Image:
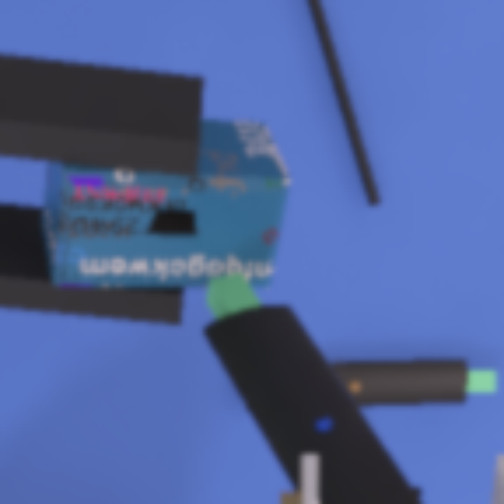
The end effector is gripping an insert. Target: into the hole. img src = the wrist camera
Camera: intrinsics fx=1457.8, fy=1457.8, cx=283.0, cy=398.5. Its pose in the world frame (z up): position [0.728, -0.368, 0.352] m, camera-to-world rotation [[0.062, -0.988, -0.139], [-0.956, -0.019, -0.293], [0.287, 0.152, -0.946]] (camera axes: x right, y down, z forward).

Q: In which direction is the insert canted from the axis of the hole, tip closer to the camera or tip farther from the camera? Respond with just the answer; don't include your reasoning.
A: Closer
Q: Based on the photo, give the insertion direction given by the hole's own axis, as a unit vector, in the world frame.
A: [0.48, 0.00, -0.88]
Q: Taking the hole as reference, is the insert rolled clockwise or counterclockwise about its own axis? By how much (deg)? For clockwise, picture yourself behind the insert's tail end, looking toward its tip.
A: 10° counterclockwise
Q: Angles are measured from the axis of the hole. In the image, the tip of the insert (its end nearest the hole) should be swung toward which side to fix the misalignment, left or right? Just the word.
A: right
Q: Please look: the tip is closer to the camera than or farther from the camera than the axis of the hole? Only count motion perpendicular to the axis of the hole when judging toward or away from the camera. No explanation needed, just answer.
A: Farther
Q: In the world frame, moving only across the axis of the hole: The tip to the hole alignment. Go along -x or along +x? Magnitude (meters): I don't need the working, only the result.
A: 0.006 m +x
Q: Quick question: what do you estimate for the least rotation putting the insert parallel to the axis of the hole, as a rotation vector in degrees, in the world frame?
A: [-8, 1, -5]
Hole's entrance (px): [173, 222]
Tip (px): [225, 285]
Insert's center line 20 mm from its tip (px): [287, 384]
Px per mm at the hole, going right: 8.4
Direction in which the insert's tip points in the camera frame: [-0.38, -0.61, 0.70]
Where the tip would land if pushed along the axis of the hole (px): [222, 276]
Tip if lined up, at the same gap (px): [176, 231]
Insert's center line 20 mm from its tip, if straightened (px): [260, 383]
